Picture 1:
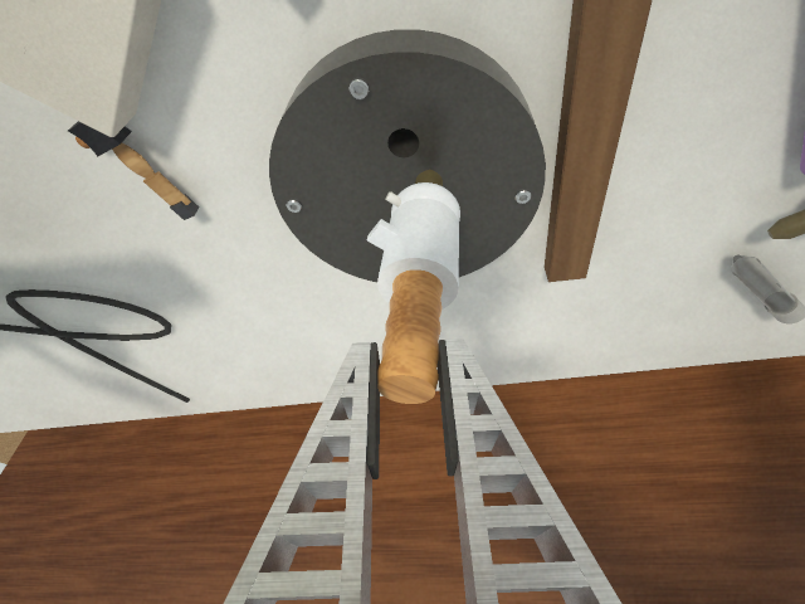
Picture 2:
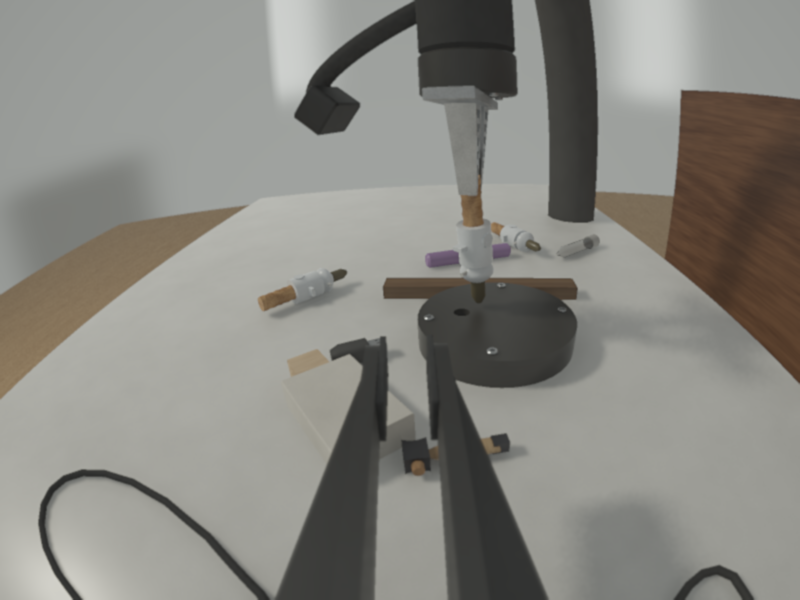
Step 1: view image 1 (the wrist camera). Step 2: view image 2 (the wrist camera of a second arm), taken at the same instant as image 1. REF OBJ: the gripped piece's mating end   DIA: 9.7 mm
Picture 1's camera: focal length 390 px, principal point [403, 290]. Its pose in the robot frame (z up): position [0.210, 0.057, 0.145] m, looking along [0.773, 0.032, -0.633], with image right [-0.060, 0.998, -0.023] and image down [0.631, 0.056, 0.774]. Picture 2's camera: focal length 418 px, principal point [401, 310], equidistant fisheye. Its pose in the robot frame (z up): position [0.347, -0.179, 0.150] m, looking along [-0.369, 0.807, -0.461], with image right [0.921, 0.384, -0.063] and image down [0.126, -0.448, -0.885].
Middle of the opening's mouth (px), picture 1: [403, 143]
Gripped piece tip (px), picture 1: [429, 175]
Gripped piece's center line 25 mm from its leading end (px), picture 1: [425, 217]
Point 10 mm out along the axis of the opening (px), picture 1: [402, 159]
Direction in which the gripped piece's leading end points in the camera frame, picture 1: [0.10, -0.73, 0.67]
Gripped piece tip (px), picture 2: [478, 301]
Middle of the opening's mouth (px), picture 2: [461, 312]
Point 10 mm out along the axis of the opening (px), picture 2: [461, 298]
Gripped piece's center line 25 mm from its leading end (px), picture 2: [476, 268]
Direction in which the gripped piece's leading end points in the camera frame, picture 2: [0.14, 0.85, 0.51]
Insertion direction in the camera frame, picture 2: [0.06, 0.89, 0.46]
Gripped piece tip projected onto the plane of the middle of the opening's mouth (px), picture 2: [478, 307]
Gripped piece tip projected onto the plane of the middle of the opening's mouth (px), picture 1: [429, 168]
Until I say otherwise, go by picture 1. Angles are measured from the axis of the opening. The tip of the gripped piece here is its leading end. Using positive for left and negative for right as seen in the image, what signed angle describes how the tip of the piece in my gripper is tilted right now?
-5°
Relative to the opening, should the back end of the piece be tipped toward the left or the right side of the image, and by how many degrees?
Toward the right side, 5 degrees
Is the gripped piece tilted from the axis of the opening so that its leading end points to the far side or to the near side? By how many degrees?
3° to the far side
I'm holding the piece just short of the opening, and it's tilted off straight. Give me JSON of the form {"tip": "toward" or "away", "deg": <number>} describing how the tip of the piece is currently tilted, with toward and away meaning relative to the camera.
{"tip": "away", "deg": 3}
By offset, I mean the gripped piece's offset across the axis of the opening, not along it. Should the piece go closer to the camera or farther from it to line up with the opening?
Closer
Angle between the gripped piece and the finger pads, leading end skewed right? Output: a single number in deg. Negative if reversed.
+7
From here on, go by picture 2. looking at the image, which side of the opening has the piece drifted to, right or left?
right
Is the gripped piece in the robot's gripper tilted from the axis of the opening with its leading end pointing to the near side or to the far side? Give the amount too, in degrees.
4° to the far side
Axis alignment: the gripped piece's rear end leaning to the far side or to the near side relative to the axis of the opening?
Near side
